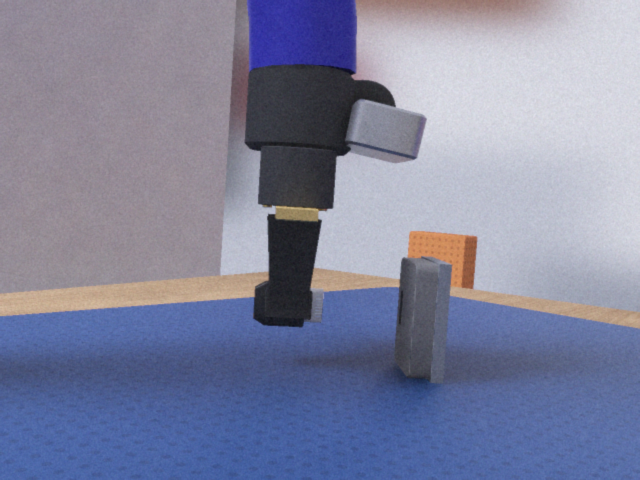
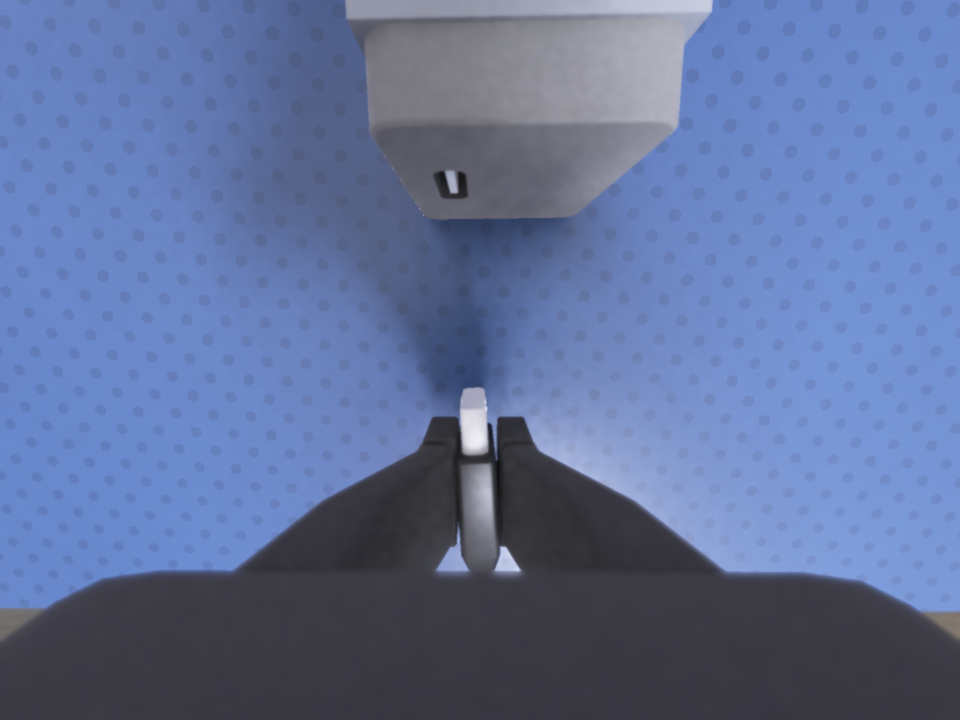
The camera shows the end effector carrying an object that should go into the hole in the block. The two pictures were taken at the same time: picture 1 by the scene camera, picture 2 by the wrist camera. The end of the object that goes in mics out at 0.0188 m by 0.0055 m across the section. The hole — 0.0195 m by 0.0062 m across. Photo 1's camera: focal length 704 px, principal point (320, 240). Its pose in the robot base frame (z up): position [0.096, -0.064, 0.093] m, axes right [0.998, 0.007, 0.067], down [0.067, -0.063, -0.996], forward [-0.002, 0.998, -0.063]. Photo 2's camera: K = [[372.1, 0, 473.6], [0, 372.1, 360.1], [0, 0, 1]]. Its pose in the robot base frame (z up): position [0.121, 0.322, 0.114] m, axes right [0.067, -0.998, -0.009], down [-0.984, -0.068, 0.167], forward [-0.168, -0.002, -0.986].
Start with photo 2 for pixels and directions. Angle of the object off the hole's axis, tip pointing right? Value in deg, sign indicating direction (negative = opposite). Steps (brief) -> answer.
Tip at (473, 397)
30 mm back along its center line: (480, 518)
If it were straight, that would be at (474, 518)
The difference has a component of 5.3 px right
At about 4.16 px/mm, that's 5.3 / 4.16 = 1.3 mm
Its tail end leans asin(1.3 / 30) = 2° that way, so its tip points left
Answer: -2
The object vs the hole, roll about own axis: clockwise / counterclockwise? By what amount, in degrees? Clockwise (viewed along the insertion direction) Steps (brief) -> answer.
Across its tip, its midline runs from (461, 397) to (485, 396)
Matched to the hole, that would run from (461, 397) to (485, 396)
So it's rolled about 0°
Answer: 0°
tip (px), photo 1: (322, 305)
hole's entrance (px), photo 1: (400, 307)
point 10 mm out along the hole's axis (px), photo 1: (383, 306)
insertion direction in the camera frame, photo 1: [1.00, 0.06, 0.08]
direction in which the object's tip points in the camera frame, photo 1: [0.99, 0.06, 0.12]
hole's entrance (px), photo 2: (452, 186)
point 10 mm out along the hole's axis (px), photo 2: (453, 237)
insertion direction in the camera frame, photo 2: [-0.01, -0.99, -0.17]
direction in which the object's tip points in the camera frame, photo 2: [-0.05, -0.99, -0.16]
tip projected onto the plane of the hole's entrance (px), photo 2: (470, 187)
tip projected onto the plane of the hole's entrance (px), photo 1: (402, 310)
